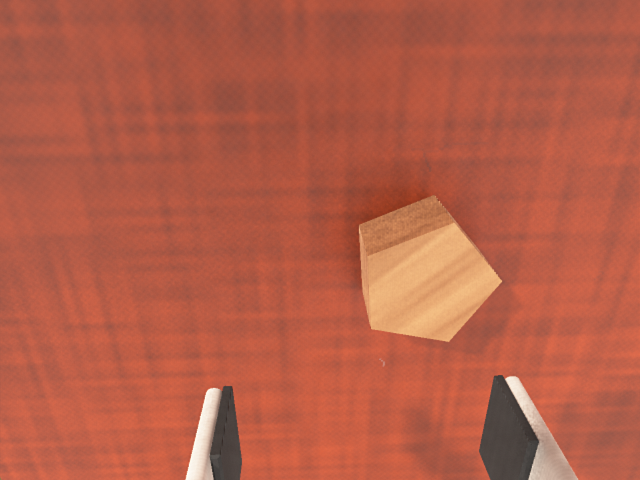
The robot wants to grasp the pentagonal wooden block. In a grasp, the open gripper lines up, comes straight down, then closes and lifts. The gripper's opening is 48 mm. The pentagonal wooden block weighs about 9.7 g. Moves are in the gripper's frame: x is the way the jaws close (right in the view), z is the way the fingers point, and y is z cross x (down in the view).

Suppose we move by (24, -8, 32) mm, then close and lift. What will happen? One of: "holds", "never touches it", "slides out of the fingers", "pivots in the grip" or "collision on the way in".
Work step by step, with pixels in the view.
Open fingertips: (348, 293) and (539, 287)
Their height above the table: 23 mm
Way in: clear.
Between the pads: nothing. They close 4 mm short of it.
Answer: never touches it
